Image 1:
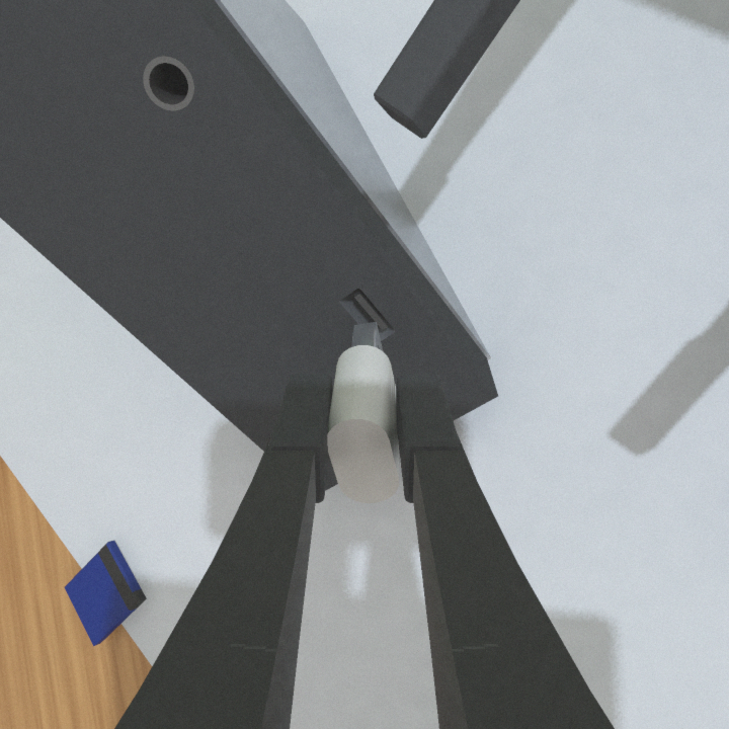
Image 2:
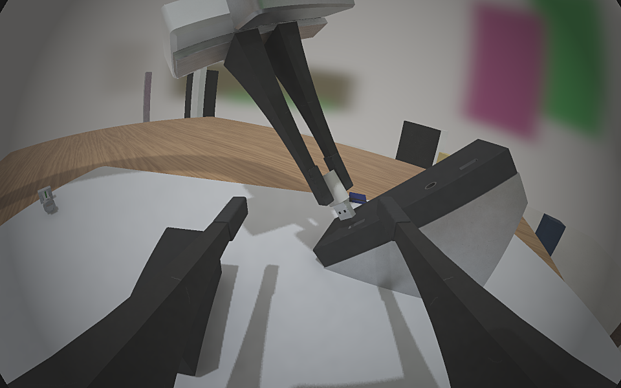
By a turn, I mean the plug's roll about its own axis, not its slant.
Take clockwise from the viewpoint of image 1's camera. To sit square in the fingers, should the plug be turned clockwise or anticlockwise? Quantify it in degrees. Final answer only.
clockwise, 12°

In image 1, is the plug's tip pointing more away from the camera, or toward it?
away
